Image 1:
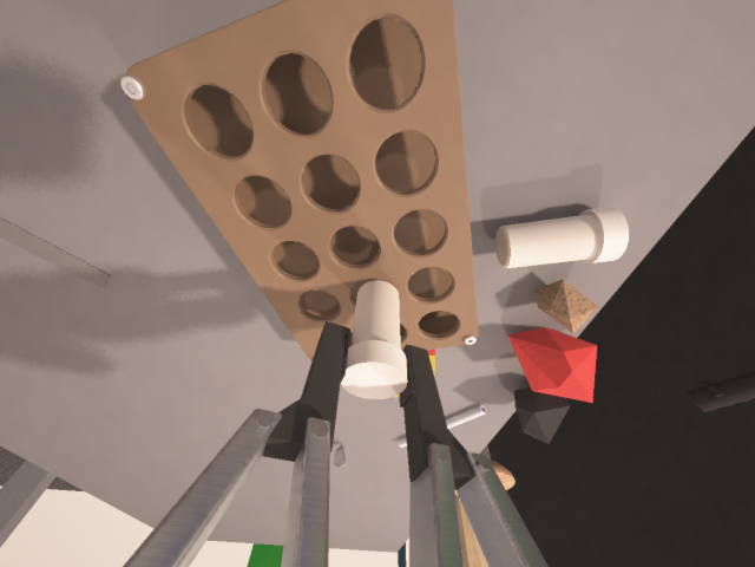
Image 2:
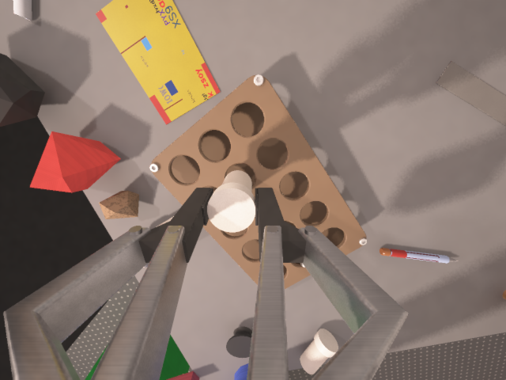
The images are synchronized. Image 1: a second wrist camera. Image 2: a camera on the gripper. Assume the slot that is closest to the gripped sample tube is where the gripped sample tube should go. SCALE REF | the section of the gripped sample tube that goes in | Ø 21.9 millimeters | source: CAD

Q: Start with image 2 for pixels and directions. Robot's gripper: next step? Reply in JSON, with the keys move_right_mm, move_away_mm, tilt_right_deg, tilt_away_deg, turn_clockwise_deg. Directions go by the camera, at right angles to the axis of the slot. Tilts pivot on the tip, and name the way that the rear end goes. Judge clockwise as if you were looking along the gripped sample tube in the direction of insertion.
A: {"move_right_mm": 1.0, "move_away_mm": -4.0, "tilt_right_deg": 0, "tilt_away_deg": 0, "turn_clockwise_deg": 0}
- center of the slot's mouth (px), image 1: (372, 296)
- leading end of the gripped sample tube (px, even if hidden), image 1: (378, 295)
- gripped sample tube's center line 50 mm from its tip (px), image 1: (373, 380)
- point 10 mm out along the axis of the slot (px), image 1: (371, 310)
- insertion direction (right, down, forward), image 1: [0.03, -0.63, 0.77]
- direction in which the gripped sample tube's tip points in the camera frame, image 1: [0.04, -0.63, 0.77]
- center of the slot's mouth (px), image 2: (240, 178)
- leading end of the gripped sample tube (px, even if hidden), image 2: (238, 183)
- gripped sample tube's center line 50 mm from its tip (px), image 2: (231, 210)
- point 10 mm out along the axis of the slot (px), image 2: (239, 182)
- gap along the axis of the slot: 2 mm
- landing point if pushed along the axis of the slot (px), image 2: (238, 182)
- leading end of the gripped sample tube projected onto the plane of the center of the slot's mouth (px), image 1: (378, 293)

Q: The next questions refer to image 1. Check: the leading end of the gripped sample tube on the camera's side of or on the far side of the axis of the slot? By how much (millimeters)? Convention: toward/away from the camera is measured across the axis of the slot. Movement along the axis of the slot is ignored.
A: camera's side, 3 mm
